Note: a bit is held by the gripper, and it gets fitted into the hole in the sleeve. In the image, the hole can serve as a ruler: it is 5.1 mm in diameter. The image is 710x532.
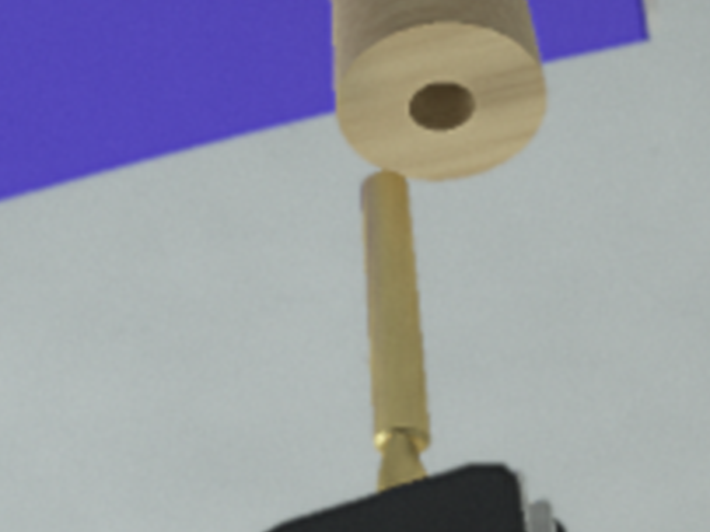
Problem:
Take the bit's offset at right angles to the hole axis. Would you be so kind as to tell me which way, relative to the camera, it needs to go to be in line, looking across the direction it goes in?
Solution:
Toward the camera
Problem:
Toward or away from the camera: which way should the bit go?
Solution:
Toward the camera
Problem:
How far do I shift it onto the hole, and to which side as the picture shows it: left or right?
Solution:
4.9 mm to the right
